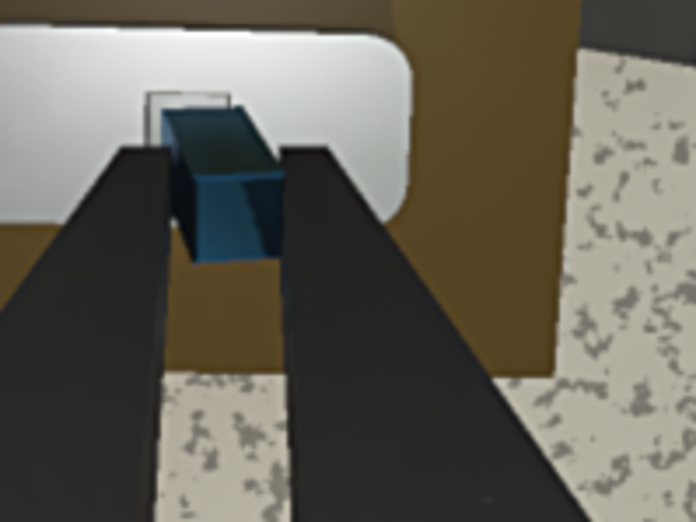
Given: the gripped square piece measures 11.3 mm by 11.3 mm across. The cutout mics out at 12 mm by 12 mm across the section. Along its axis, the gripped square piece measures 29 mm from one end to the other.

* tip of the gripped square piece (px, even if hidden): (201, 144)
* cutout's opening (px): (187, 135)
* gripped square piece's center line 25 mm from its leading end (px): (233, 208)
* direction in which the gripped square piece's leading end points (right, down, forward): [-0.22, -0.34, 0.91]

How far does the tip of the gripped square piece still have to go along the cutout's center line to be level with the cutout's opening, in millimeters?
Can't tell exactly when looking along the axis: about 2 to 25 mm. A look from the side would help.
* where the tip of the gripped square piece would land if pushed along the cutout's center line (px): (203, 124)
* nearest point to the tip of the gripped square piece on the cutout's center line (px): (183, 156)

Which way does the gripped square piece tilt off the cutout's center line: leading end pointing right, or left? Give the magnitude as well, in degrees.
left, 10°

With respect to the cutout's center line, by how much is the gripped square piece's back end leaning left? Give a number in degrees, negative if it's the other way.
-10

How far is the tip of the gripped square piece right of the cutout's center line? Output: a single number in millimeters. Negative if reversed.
+2.4

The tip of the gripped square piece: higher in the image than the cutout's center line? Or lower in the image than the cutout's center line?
higher

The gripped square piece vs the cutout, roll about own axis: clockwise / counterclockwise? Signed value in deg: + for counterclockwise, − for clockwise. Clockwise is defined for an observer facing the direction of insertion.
+1

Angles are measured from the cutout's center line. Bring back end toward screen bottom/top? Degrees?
Toward screen top, 8°

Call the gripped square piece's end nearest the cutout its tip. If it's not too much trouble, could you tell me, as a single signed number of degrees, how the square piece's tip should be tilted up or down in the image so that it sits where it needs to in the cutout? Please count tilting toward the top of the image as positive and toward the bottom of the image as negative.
-8°
